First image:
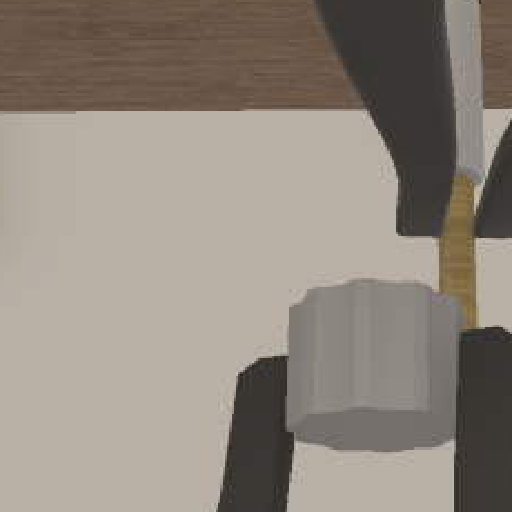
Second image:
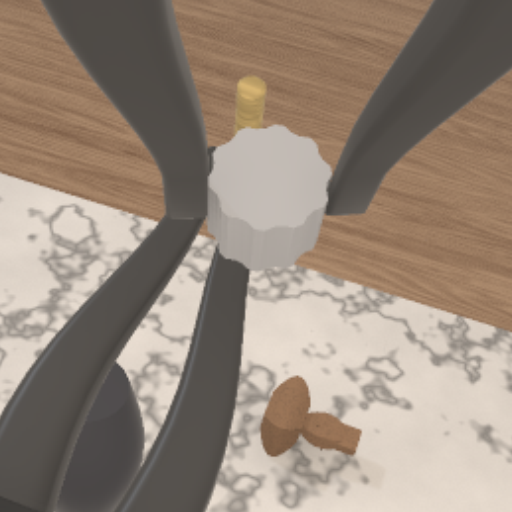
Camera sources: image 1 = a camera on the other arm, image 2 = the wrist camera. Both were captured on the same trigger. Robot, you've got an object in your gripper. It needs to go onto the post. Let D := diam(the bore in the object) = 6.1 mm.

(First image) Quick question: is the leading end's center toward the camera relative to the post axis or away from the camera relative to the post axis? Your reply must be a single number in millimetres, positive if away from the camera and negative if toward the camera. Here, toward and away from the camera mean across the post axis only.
-30.7

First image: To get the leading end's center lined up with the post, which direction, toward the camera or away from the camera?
Away

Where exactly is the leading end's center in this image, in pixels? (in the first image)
[377, 314]

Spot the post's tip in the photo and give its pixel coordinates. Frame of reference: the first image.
[459, 373]

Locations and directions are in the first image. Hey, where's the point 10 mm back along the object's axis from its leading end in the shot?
[377, 395]

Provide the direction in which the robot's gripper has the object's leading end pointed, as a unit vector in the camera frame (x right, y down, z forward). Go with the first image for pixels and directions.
[0.00, -0.96, 0.27]

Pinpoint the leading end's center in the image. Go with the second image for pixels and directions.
[263, 221]

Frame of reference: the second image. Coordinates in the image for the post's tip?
[251, 84]

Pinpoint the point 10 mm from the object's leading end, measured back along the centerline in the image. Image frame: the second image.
[267, 190]

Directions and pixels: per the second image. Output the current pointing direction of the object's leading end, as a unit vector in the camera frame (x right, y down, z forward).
[-0.03, 0.35, 0.94]

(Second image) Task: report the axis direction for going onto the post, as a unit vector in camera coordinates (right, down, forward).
[-0.03, 0.35, 0.94]

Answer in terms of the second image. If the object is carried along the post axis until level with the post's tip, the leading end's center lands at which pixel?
[262, 228]

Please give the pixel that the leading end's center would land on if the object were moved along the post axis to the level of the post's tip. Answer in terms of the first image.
[377, 293]
